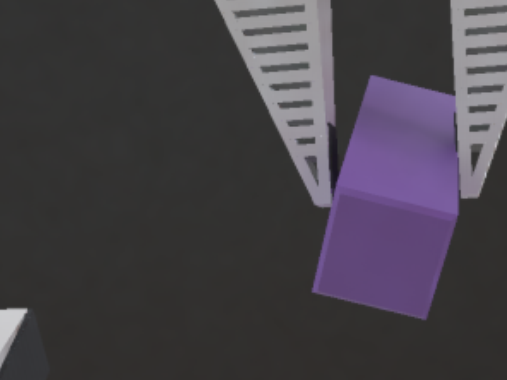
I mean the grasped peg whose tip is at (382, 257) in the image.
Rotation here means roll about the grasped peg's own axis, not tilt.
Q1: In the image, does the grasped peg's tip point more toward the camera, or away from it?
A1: toward

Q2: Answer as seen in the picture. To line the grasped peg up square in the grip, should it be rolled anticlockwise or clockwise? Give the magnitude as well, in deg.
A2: anticlockwise, 19 degrees
